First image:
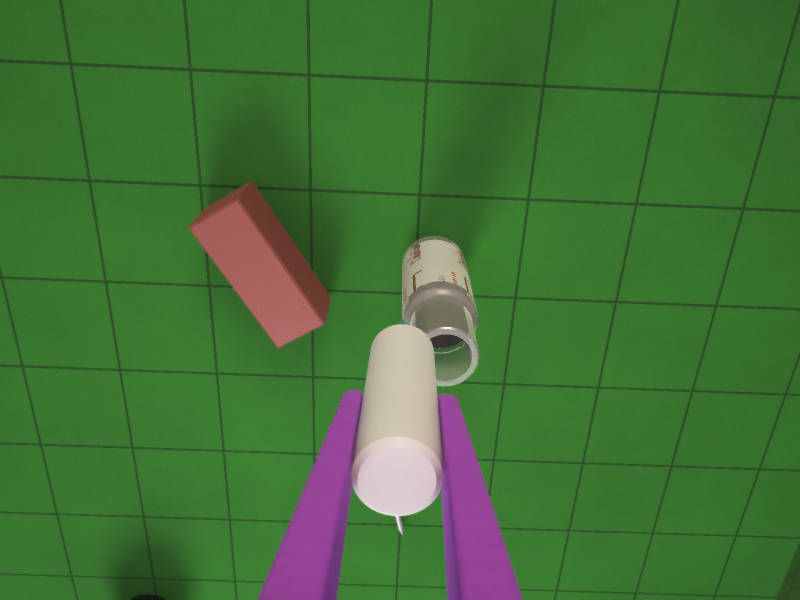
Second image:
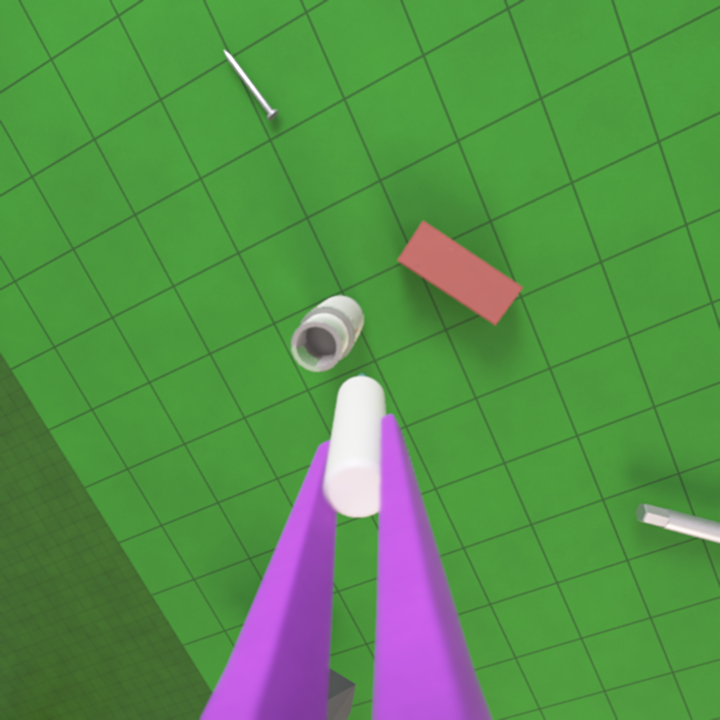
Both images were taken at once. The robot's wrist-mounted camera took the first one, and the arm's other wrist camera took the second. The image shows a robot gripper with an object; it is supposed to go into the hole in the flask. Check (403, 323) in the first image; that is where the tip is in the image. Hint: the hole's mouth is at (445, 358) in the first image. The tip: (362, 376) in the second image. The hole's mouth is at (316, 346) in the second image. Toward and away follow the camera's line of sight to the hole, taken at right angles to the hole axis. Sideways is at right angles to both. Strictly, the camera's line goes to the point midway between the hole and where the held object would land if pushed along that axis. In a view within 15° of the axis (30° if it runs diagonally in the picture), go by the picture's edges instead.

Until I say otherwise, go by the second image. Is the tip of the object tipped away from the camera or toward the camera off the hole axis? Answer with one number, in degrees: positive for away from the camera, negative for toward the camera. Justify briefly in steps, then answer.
Tip at (362, 376)
50 mm back along its center line: (358, 459)
If it were straight, that would be at (341, 439)
The difference has a component of 9.4 px away from the camera
At about 4.38 px/mm, that's 9.4 / 4.38 = 2.1 mm
Its rear end leans asin(2.1 / 50) = 2° that way, so its tip points toward the camera
=> -2
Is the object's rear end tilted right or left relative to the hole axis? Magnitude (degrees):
right, 6°
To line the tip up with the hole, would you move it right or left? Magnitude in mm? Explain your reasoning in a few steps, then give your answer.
Tip at (362, 376), hole at (316, 346)
Gap along the axis ≈ 8.1 mm
Pushed straight in, it lands at (364, 369)
Its miss has a component of 53.0 px right
Scale that way ≈ 3.06 px/mm
Offset = 53.0 / 3.06 = 17.3 mm
=> left, 17.3 mm
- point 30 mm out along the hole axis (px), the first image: (454, 431)
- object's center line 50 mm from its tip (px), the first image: (398, 437)
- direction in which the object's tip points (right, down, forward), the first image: [0.02, -0.32, 0.95]
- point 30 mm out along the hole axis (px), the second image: (296, 370)
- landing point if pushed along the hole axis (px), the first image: (403, 308)
